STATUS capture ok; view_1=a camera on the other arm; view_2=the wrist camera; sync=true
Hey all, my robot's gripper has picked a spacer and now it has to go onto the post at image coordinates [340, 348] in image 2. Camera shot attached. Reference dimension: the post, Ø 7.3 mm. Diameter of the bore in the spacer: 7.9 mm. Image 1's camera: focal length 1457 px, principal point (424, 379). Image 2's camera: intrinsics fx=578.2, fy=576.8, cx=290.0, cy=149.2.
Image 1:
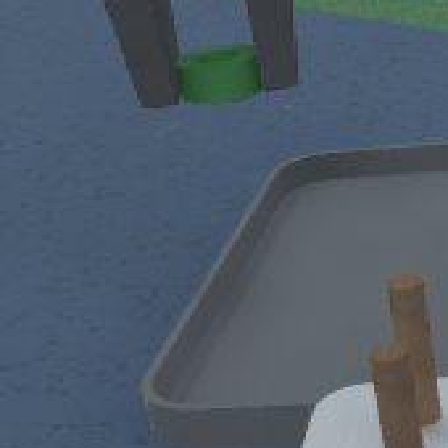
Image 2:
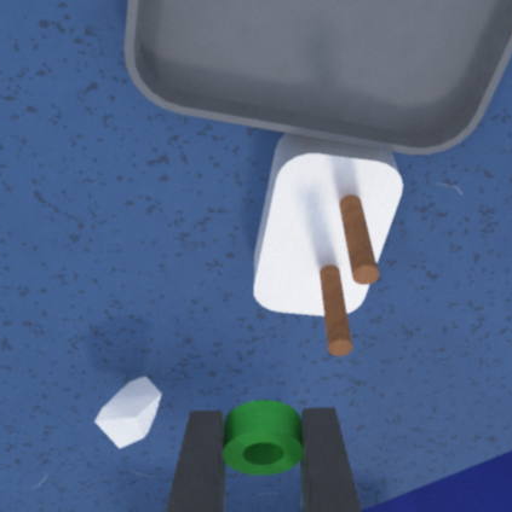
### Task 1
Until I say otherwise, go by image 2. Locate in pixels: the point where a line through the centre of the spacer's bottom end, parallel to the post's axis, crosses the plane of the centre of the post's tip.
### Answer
(262, 272)
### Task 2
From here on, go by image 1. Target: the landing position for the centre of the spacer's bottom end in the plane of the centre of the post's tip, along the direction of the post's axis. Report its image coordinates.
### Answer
(265, 298)
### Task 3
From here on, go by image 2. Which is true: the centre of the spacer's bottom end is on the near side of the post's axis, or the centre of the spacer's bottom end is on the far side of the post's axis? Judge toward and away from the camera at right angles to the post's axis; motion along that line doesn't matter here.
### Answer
near side
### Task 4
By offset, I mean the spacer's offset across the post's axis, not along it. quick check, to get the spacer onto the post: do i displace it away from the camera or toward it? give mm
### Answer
away from the camera, 33.1 mm
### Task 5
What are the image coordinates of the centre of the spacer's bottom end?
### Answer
(263, 422)
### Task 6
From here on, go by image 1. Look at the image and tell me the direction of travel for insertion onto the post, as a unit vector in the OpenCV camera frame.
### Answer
[0.13, 0.88, 0.47]
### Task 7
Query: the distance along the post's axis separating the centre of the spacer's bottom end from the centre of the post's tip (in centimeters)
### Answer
4.20 cm
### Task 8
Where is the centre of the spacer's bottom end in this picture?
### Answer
(225, 91)
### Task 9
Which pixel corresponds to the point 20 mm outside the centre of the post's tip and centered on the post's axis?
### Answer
(372, 248)
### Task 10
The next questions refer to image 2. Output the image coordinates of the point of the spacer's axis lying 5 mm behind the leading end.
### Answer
(263, 446)
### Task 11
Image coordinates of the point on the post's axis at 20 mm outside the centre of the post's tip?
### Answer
(349, 410)
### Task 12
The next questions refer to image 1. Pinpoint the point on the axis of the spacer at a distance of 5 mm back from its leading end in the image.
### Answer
(219, 64)
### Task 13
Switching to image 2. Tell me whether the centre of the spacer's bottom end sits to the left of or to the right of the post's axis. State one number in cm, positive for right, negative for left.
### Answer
-1.98
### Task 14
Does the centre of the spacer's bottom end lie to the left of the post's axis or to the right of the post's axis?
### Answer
left
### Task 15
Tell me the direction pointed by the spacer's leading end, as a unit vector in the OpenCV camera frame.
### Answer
[-0.05, -0.54, 0.84]
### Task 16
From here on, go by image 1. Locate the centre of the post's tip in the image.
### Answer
(388, 351)
